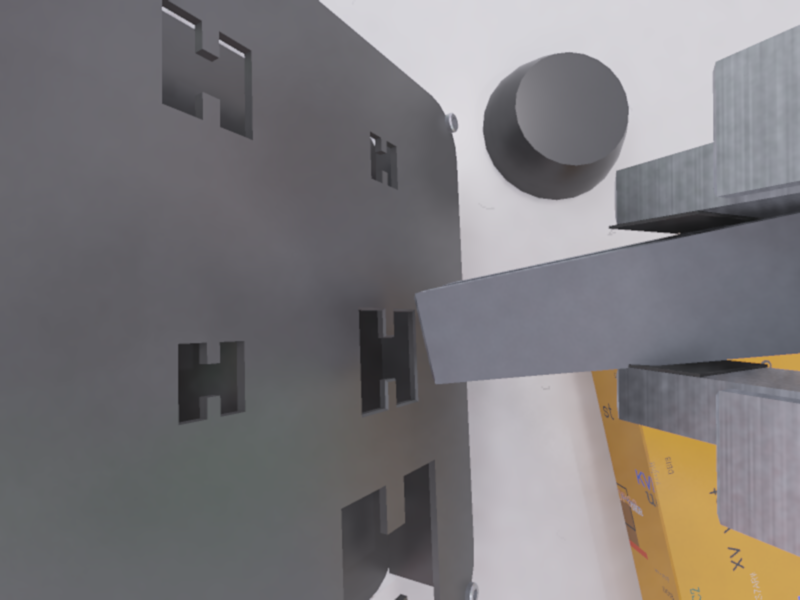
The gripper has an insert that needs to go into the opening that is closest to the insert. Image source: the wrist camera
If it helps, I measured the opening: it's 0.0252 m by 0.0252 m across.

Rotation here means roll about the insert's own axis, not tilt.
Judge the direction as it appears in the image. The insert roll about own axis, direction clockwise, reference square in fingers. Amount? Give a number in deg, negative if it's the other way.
-8
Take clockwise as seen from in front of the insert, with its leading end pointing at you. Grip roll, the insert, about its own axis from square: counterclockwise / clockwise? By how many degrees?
clockwise, 8°
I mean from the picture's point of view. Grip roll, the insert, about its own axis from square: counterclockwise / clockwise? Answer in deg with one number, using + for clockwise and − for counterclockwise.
-8
